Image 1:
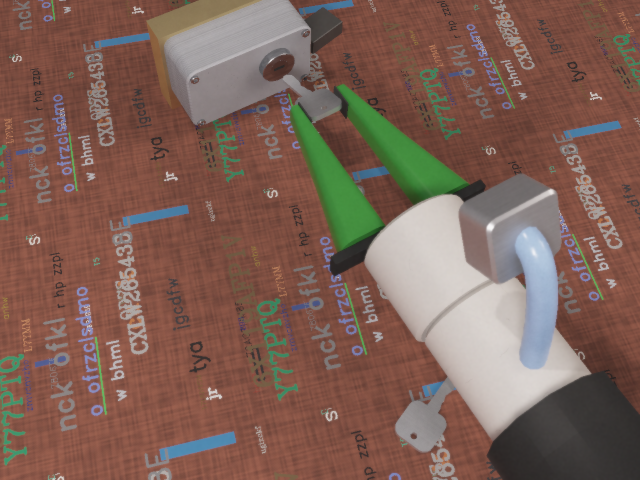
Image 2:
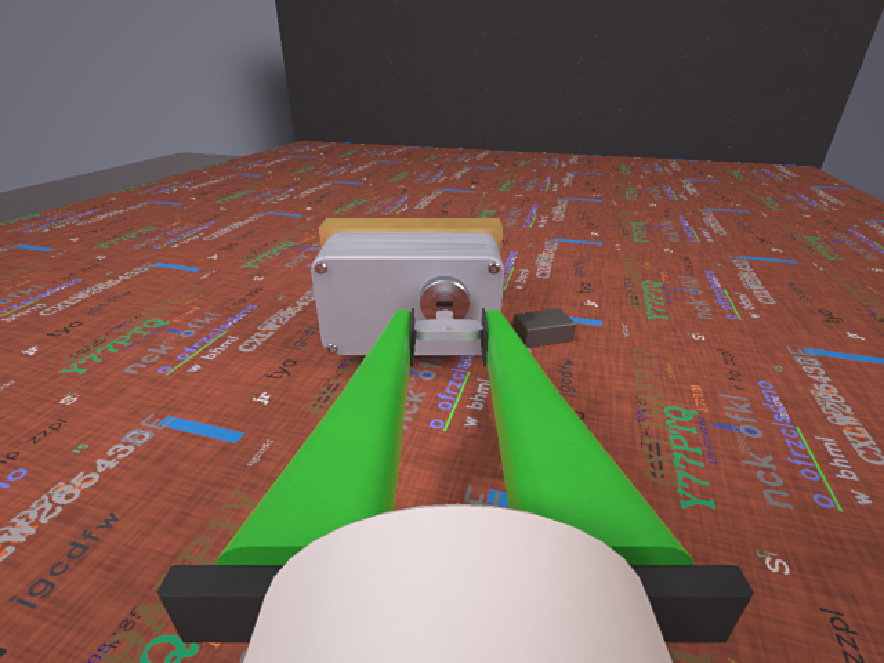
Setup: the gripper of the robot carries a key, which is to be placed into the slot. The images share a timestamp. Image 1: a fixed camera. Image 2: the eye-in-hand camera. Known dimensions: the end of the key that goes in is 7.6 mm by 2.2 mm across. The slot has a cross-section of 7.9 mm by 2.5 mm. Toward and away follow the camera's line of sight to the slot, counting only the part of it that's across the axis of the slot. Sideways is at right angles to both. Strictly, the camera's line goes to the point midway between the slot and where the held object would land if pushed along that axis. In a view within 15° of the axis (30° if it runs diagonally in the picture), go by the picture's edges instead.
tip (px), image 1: (285, 76)
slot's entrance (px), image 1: (279, 67)
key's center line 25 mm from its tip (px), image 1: (304, 92)
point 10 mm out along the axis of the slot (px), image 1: (286, 78)
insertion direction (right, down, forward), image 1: [-0.51, -0.76, 0.40]
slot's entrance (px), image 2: (444, 304)
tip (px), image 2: (444, 312)
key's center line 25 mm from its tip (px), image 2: (446, 321)
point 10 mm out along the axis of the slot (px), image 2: (444, 313)
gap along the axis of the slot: 0.0087 m
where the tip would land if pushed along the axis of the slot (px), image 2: (444, 304)
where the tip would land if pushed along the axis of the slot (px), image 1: (279, 68)
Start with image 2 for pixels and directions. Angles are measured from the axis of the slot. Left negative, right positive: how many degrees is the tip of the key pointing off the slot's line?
-2°
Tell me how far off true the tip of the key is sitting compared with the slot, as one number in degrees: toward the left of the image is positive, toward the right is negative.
2°
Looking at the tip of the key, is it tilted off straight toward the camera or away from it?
Away
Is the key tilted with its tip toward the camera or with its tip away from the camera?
It's tilted 19° with its tip away from the camera.
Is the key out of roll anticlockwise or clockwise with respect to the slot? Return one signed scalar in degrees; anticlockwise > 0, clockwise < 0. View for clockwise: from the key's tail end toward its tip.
0
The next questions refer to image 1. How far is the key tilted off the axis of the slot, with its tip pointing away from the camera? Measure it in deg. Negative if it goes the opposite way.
18
